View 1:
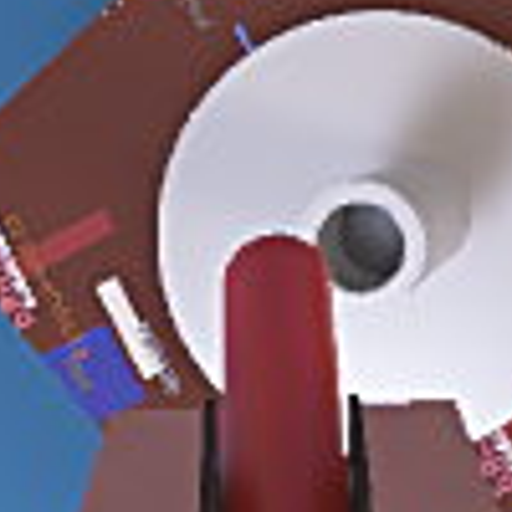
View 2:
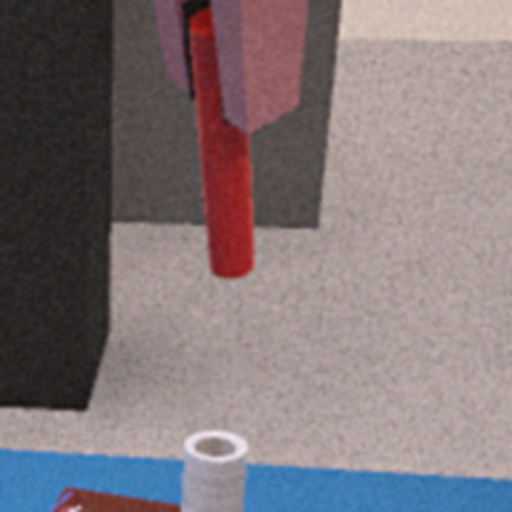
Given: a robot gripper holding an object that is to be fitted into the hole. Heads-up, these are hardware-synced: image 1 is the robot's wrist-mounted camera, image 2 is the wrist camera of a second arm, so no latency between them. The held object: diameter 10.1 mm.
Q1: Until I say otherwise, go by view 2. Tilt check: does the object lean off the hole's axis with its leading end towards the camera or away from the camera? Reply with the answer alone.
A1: Away

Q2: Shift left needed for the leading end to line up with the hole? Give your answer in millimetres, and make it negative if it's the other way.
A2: +0.9

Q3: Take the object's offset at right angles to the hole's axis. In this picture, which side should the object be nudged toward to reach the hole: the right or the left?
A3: It should be nudged toward the left.

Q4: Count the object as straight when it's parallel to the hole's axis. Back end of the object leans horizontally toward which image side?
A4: Left

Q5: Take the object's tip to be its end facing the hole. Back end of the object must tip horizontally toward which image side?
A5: Right

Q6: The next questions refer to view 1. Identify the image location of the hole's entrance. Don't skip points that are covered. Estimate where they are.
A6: (358, 247)

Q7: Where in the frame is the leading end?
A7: (277, 283)

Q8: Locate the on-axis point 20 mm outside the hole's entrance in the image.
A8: (326, 266)

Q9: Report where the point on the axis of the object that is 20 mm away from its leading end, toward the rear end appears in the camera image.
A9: (280, 377)

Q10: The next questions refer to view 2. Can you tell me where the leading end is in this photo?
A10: (232, 263)

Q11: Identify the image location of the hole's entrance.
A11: (216, 445)

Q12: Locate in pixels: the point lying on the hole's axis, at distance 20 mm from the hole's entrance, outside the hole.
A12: (220, 369)

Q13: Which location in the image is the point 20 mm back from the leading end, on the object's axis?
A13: (227, 189)

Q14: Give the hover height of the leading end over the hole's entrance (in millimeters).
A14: 45.1

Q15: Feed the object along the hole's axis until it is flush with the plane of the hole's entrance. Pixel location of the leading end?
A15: (220, 444)

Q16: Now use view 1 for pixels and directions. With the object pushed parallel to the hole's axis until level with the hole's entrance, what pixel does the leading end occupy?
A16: (359, 236)

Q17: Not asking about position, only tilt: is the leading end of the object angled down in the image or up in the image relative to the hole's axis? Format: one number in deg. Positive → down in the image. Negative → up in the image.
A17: -16.8

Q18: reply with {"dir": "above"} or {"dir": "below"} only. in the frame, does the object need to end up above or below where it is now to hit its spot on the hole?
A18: {"dir": "below"}
